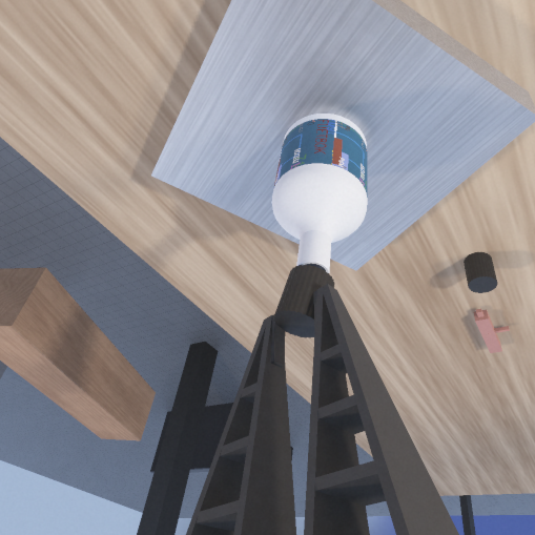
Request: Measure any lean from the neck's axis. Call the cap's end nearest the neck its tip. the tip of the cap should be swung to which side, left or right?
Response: left
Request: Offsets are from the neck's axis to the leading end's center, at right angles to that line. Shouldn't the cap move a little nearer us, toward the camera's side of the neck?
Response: Yes
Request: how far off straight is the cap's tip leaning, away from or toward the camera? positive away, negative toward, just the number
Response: -3°
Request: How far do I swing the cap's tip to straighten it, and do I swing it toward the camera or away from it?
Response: 3°, away from the camera
